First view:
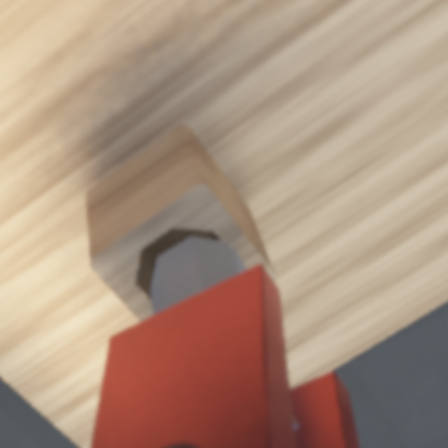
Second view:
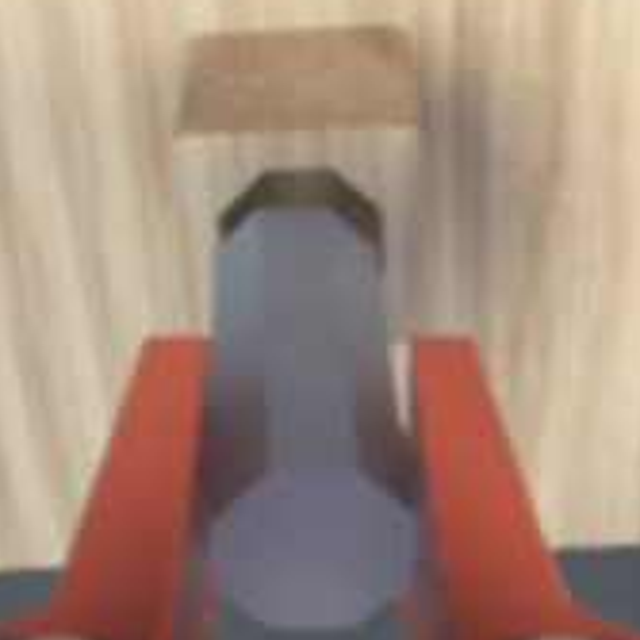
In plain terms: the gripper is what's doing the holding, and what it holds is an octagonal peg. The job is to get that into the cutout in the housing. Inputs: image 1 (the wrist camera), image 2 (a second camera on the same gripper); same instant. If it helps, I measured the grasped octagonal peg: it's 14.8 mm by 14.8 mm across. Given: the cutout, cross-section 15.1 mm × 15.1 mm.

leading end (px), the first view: x=199, y=281
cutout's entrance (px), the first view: x=185, y=272
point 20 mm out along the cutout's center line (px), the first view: x=201, y=343
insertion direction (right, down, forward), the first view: [-0.12, -0.60, 0.79]
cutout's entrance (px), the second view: x=301, y=244
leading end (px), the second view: x=293, y=280
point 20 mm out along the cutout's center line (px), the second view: x=300, y=362
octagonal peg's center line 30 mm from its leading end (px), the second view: x=308, y=476
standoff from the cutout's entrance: 0.004 m
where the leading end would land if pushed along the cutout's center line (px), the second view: x=293, y=261
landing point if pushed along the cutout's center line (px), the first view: x=196, y=269
